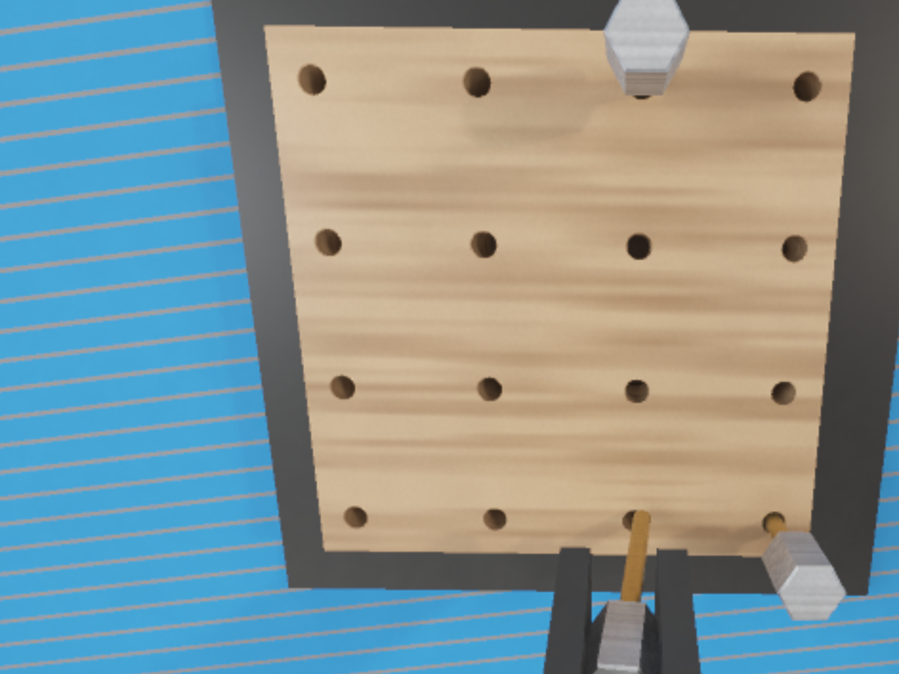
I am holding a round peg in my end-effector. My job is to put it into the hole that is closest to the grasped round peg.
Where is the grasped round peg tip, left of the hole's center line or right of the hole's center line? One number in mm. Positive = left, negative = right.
-1.9
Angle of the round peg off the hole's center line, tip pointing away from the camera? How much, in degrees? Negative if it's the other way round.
-9
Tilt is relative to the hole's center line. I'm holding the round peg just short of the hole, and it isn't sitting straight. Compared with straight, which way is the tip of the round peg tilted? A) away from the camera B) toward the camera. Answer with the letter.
B
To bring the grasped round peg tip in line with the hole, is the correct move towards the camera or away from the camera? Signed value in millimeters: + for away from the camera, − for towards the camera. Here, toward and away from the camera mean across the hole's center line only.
2.5
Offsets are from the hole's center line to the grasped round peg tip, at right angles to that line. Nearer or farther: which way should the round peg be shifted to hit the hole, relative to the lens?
Farther
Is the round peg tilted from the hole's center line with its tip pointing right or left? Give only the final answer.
right
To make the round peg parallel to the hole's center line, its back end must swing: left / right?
right
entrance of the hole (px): [634, 521]
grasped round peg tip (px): [642, 517]
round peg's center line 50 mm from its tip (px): [621, 662]
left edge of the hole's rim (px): [623, 521]
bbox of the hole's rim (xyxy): [623, 510, 646, 532]
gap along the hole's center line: 3.9 mm
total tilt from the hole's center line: 10 degrees
